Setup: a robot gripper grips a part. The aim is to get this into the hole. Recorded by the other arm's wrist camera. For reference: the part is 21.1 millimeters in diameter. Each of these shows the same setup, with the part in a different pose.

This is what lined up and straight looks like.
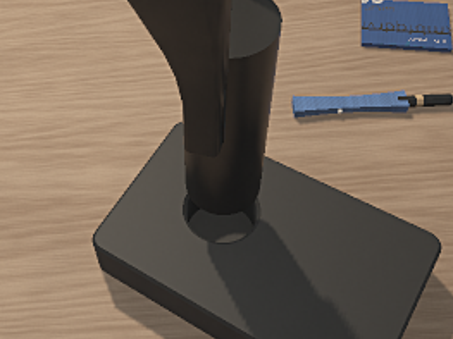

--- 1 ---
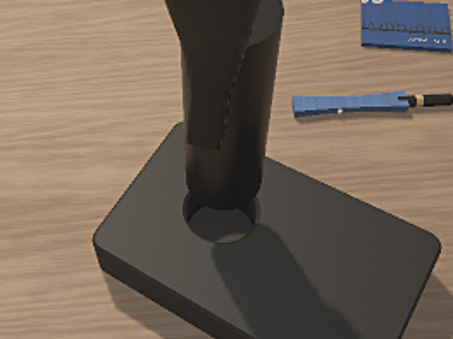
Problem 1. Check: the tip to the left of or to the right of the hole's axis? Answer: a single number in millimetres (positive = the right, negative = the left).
0.2

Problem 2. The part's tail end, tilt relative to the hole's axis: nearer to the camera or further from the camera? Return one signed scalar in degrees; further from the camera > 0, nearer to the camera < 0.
0

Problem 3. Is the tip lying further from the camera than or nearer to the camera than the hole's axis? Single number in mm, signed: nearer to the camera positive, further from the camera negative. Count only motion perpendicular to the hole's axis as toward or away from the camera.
0.0

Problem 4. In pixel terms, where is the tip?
x=223, y=177

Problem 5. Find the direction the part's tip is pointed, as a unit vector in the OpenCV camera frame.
[0.12, 0.58, 0.81]

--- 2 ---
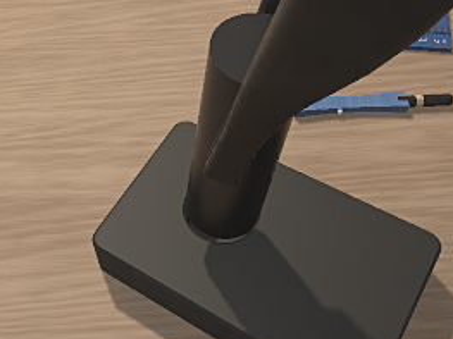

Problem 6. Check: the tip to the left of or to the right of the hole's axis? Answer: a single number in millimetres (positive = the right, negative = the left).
0.2

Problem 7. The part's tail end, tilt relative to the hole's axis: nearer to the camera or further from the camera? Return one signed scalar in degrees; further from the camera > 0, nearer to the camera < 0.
1

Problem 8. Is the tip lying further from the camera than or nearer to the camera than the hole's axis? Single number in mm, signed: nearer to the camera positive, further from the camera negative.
5.9

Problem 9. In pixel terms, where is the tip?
x=222, y=205

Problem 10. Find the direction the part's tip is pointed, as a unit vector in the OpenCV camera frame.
[0.02, 0.58, 0.81]

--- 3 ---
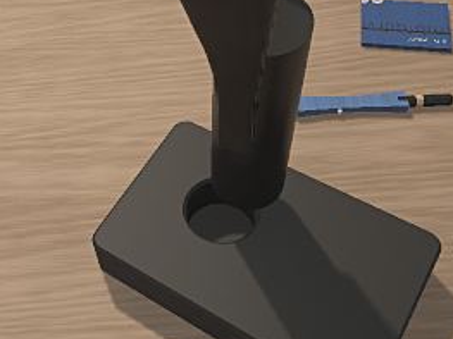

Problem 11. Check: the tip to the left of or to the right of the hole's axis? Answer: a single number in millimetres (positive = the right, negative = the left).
6.9

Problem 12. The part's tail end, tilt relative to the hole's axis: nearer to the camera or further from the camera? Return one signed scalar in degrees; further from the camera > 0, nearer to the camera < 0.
0

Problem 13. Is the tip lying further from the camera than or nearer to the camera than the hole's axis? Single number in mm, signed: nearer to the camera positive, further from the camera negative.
-4.7

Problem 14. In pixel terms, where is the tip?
x=247, y=178

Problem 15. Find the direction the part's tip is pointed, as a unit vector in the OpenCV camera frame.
[0.12, 0.58, 0.81]
